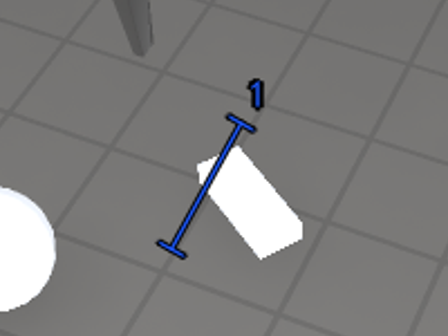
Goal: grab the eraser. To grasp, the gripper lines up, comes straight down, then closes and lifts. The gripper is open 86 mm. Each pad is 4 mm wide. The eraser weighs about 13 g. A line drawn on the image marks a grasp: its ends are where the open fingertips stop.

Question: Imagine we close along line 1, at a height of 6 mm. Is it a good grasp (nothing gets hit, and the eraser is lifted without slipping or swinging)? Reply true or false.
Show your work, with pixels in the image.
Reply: Open fingertips: [171, 249] and [241, 123]
Way in: clear.
The fingers overlap it by 6 mm from their tips.
They meet a corner or a slope.
That's too steep for friction to hold.
Answer: false
